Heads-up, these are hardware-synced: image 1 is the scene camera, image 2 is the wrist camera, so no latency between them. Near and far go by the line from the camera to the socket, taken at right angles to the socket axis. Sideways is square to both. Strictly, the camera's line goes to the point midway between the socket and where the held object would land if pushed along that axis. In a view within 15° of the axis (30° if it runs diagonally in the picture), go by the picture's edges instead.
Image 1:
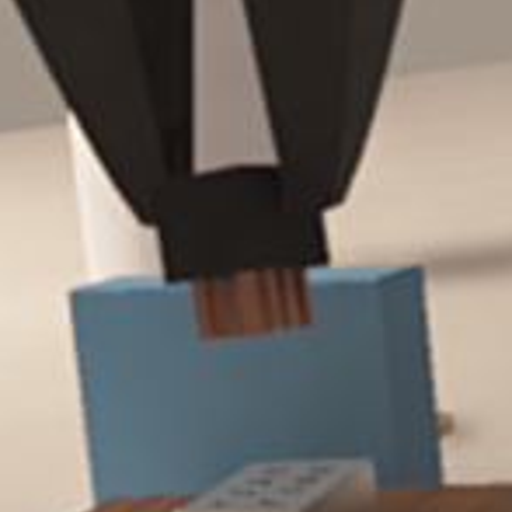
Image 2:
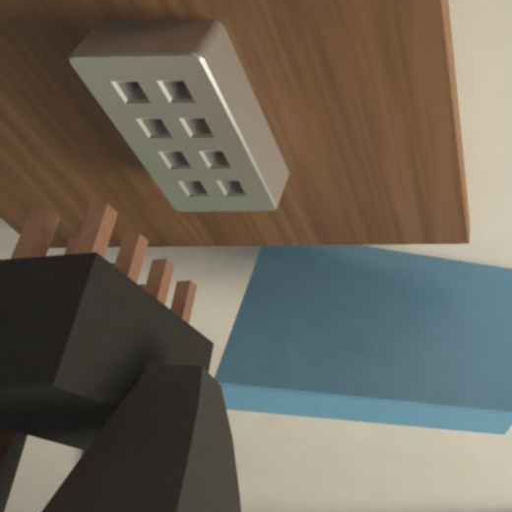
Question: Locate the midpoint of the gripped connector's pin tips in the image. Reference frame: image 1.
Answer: (258, 333)
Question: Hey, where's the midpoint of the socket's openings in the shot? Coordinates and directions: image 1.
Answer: (275, 485)
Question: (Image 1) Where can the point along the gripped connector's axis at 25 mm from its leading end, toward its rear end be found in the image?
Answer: (236, 186)
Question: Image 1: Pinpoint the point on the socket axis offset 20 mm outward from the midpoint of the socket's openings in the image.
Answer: (262, 370)
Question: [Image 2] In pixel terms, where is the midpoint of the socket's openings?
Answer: (185, 144)
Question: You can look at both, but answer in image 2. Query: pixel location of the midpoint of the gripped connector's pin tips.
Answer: (125, 252)
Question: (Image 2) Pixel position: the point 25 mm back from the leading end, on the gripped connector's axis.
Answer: (78, 409)
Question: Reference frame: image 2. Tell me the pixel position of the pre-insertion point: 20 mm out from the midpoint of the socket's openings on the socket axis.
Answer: (142, 223)
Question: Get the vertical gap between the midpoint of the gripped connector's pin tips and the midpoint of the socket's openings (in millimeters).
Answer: 26 mm
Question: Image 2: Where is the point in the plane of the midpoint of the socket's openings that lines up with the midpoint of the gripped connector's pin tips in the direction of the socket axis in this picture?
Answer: (185, 144)
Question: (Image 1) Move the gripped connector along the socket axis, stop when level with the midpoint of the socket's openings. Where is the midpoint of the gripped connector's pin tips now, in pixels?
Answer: (275, 485)
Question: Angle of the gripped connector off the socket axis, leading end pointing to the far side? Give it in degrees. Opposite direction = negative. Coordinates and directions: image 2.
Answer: -2.6
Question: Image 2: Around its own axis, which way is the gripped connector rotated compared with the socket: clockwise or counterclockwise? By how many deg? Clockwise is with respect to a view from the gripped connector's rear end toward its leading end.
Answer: clockwise, 0.9 deg
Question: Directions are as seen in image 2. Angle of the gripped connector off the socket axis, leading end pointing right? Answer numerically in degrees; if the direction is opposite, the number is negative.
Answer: -9.7
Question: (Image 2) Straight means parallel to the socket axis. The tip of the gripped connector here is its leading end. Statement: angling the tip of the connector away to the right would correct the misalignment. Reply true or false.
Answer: true
